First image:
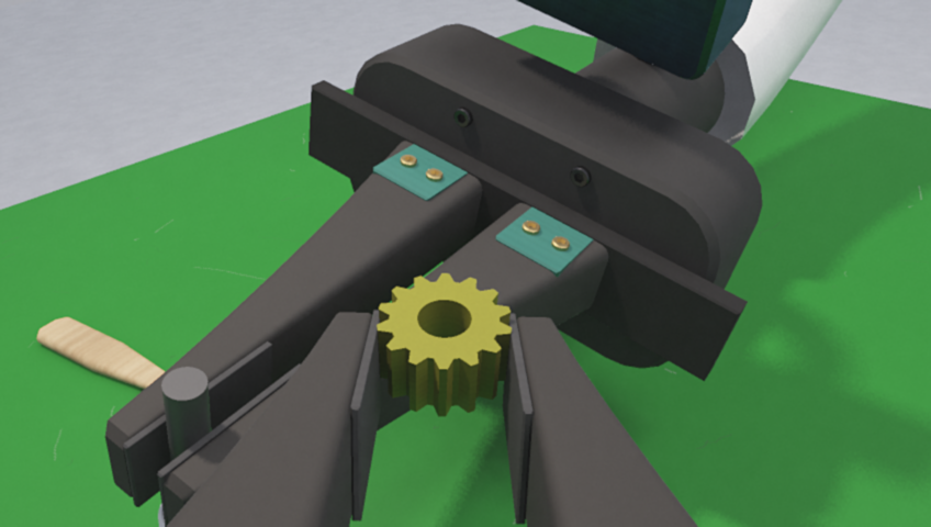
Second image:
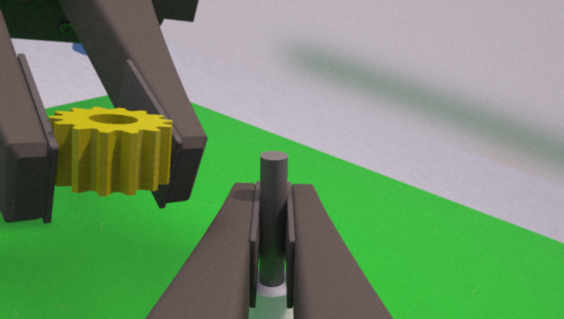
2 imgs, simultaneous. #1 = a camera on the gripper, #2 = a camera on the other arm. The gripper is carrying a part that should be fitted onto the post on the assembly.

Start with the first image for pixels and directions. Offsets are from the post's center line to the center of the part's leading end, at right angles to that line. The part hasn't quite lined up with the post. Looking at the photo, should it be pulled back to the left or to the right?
It should be pulled back to the left.
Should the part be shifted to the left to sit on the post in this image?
Yes
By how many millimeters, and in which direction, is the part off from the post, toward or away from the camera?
1.3 mm away from the camera
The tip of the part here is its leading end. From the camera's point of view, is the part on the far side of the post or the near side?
The far side
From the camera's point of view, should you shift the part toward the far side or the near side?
The near side
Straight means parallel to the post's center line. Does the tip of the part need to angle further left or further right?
Further left
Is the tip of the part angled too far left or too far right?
Too far right
